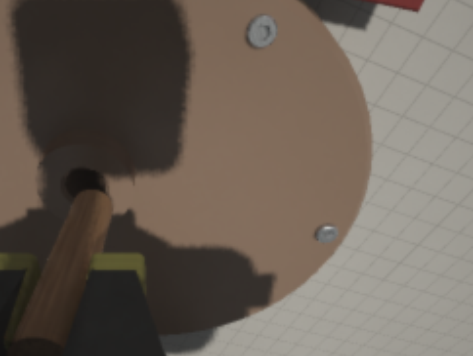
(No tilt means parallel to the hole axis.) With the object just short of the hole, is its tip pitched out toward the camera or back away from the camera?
Back away from the camera

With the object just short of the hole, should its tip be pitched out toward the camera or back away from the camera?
Out toward the camera

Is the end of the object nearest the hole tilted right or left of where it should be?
right

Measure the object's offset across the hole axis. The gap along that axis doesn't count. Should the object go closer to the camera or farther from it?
Closer

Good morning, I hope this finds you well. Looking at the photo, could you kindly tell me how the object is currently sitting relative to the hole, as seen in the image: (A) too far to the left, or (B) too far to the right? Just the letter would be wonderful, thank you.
B

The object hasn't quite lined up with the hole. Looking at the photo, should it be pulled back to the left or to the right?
It should be pulled back to the left.

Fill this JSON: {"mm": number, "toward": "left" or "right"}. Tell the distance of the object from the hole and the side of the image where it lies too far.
{"mm": 2.9, "toward": "right"}
